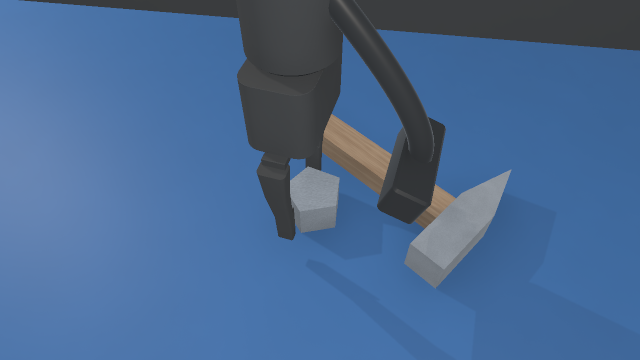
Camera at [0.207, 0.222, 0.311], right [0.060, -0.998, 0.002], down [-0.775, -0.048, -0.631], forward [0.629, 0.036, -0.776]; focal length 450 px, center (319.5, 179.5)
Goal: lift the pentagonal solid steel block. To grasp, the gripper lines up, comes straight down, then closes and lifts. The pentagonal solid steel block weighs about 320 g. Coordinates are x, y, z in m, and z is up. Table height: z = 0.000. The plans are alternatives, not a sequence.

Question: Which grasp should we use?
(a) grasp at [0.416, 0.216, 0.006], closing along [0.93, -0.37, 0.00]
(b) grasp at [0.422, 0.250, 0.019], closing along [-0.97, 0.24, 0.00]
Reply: (b)

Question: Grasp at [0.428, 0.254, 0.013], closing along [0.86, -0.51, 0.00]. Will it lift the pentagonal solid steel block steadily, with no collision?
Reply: Yes

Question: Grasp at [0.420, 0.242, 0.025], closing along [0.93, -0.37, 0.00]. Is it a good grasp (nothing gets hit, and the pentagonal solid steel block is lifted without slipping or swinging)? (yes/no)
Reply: yes

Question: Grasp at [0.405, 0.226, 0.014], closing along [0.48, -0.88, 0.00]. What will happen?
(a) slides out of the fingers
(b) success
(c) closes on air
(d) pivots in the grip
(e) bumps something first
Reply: a
